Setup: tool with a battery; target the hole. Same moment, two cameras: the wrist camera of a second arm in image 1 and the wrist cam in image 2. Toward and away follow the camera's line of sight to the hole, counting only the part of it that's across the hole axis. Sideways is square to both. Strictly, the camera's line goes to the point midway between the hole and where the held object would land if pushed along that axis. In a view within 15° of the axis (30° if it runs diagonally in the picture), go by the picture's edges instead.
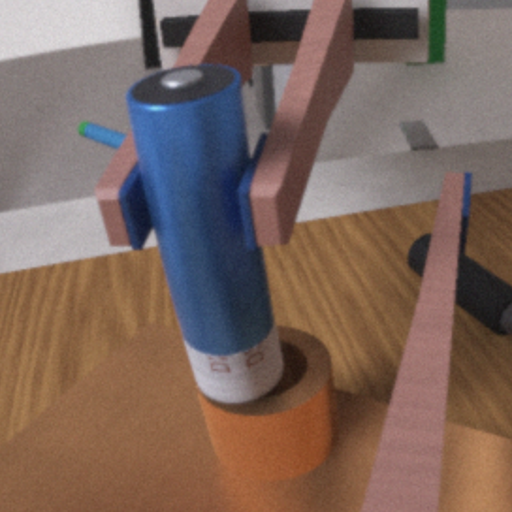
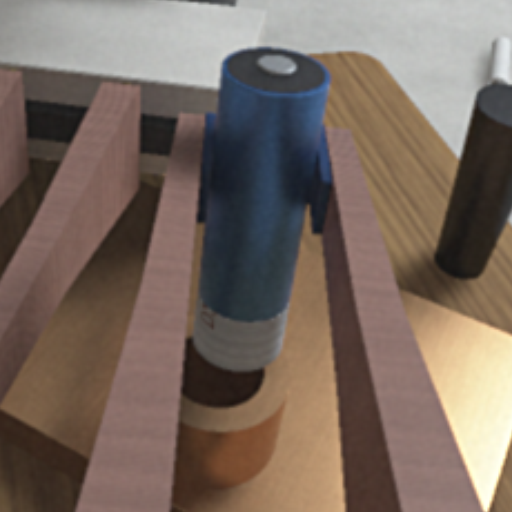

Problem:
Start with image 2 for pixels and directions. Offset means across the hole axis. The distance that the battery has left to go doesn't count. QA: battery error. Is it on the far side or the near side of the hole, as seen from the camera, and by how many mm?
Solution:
Far side, 6.3 mm

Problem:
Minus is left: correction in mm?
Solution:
-3.6 mm

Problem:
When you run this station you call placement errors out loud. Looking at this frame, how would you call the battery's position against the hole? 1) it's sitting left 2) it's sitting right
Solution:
2

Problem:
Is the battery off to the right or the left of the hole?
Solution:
It's off to the right.

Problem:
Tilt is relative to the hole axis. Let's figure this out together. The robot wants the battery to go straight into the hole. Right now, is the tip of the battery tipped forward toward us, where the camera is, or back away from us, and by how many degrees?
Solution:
Forward toward us, 5 degrees.

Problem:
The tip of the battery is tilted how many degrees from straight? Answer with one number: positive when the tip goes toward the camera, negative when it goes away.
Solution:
+5°
